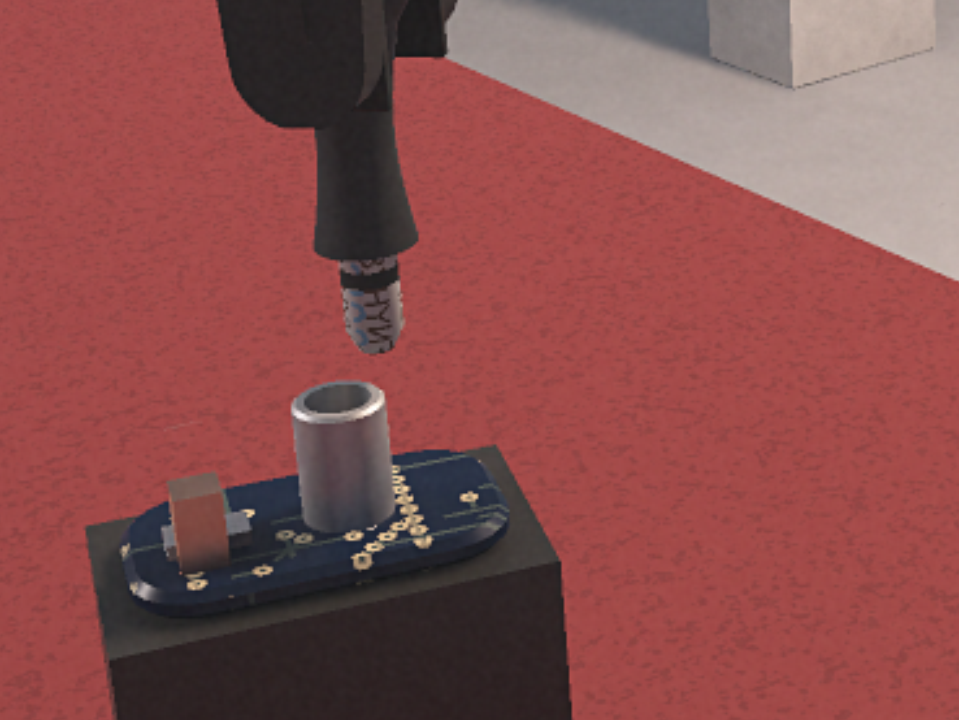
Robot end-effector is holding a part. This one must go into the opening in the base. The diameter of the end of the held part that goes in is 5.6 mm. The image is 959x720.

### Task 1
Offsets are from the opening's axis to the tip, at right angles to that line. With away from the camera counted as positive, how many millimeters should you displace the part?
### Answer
-4.3 mm
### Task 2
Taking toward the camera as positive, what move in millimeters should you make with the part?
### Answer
4.3 mm
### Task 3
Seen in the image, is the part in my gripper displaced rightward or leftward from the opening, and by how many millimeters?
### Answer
Rightward, 4.2 mm
